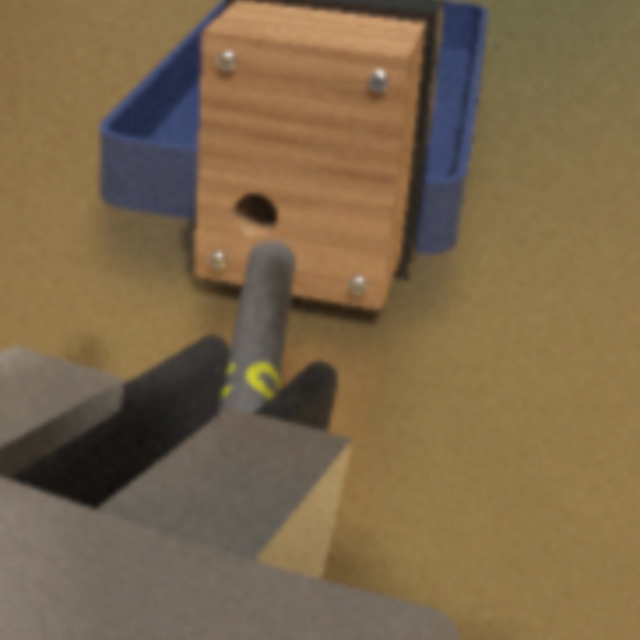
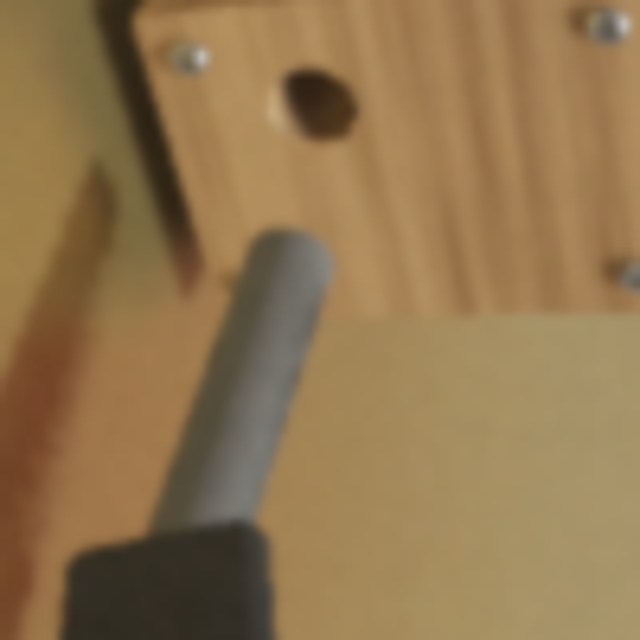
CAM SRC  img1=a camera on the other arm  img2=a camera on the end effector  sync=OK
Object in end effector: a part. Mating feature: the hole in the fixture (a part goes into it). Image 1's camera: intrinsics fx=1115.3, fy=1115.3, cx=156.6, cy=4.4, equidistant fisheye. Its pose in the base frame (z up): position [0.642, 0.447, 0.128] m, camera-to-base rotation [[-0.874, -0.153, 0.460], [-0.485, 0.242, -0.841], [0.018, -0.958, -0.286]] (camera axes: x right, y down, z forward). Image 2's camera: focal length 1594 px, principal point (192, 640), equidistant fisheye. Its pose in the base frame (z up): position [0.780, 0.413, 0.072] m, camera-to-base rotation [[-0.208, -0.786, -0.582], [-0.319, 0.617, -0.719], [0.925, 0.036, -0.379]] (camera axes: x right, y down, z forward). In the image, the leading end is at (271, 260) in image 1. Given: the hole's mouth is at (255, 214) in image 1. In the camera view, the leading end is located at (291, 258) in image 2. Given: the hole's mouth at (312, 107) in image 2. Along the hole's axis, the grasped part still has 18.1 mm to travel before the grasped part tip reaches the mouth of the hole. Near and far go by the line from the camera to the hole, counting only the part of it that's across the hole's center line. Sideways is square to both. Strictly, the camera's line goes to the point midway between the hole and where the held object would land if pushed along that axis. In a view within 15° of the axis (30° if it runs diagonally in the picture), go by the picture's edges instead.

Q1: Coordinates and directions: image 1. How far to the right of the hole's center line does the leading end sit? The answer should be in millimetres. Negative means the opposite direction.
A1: +8
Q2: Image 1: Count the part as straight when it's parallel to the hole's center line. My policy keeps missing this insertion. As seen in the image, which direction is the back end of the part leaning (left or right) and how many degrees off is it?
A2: Right, 11 degrees
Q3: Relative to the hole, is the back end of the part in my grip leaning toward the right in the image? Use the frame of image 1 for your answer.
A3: Yes
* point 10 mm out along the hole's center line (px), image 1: (242, 235)
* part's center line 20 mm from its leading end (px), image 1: (262, 317)
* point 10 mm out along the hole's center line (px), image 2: (291, 150)
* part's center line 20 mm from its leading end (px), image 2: (243, 400)
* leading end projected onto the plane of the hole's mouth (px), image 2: (329, 172)
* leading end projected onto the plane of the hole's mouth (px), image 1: (294, 221)
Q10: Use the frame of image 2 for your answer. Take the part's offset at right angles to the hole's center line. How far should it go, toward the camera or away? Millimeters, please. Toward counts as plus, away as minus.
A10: +7 mm
